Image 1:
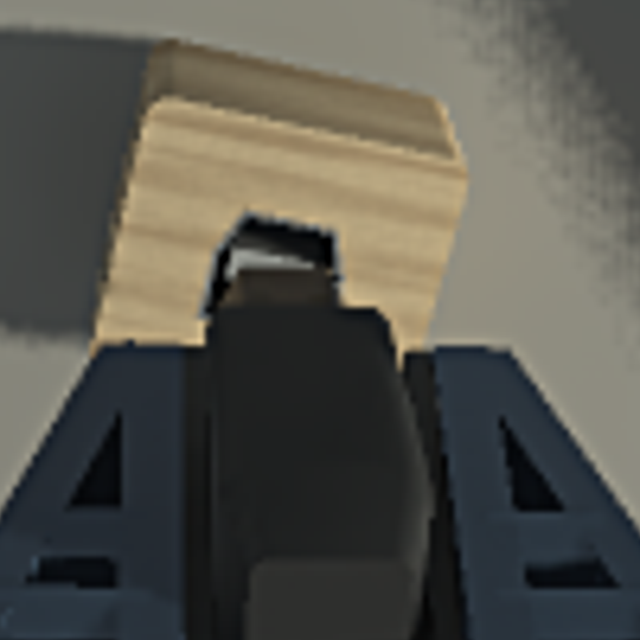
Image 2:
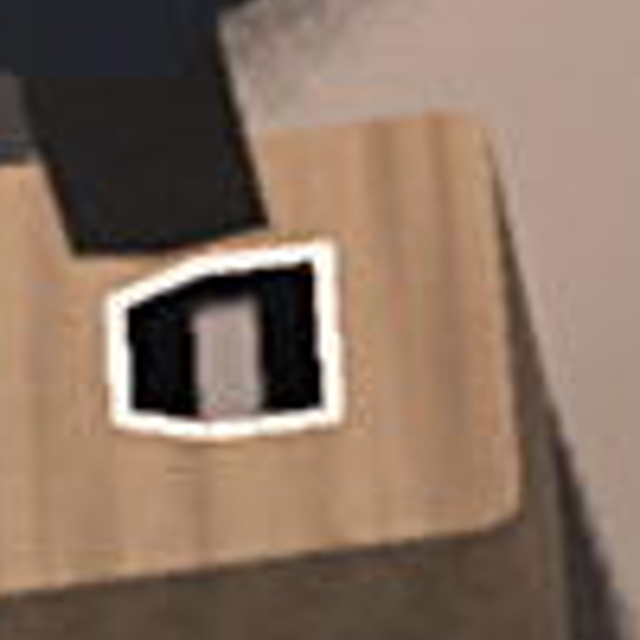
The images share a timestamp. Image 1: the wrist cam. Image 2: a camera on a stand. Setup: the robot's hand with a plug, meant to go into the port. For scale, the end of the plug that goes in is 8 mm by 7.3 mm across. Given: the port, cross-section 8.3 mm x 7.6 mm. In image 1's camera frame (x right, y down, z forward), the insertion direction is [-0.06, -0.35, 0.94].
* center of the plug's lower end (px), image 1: [282, 316]
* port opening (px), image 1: [276, 276]
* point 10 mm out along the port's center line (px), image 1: [282, 336]
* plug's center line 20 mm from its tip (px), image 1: [303, 463]
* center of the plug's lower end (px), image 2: [152, 187]
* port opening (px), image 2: [223, 347]
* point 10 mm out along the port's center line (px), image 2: [172, 162]
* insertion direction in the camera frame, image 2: [0.01, 0.58, 0.82]
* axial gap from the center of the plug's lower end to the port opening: 9.0 mm
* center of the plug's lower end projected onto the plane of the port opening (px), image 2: [199, 353]
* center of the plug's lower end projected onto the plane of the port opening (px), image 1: [277, 263]

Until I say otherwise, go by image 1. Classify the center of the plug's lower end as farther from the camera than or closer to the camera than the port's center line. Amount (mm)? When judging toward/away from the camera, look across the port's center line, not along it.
0.9 mm closer

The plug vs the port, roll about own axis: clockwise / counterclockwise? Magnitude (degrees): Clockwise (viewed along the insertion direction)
11° counterclockwise

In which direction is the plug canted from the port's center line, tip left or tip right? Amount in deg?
1° left

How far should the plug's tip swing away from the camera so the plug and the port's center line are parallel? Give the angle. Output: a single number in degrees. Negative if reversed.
0

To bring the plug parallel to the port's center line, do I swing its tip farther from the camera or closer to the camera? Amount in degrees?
0°
